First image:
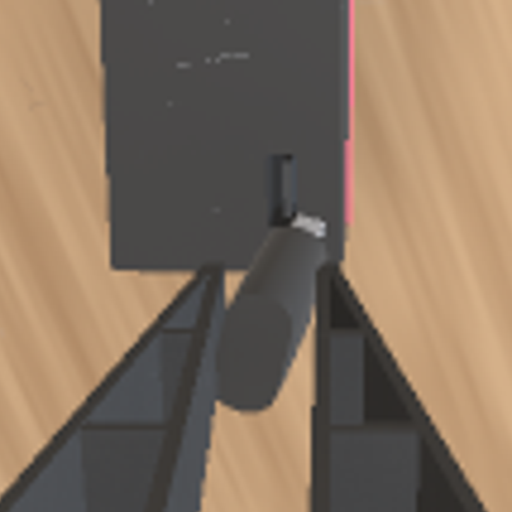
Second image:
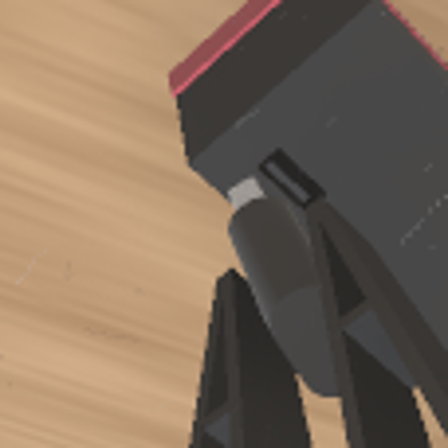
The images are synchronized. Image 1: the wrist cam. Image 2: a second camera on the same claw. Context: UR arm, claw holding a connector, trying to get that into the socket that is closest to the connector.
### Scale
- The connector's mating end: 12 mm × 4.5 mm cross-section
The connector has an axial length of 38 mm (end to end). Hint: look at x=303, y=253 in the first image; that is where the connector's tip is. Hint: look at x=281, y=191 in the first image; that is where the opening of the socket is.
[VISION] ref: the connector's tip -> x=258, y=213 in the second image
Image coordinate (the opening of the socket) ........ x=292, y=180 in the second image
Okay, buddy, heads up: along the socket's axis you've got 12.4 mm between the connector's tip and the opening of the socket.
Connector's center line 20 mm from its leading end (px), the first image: x=278, y=302
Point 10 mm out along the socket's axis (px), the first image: x=276, y=211
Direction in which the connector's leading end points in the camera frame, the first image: [0.16, -0.30, 0.94]
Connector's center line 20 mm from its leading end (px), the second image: x=288, y=274
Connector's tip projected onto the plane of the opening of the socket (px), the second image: x=248, y=175
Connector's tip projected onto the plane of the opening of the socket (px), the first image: x=308, y=227

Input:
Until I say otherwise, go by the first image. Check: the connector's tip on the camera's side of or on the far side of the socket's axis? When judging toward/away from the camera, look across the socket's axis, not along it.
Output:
Far side

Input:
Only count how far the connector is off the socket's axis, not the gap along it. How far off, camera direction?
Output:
4.9 mm too far from the camera.

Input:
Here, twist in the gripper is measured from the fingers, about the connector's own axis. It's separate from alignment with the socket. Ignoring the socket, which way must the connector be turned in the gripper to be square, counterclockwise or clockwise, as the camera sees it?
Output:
It must be turned counterclockwise in the gripper.

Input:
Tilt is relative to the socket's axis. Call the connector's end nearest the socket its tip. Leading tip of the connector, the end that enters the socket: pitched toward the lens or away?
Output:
Toward the lens

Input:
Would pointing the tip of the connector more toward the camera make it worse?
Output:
Yes

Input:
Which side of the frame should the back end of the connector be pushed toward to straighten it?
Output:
Right

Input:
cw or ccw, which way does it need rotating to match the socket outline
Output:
ccw

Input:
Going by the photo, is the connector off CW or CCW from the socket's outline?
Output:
It's off 14° CW.
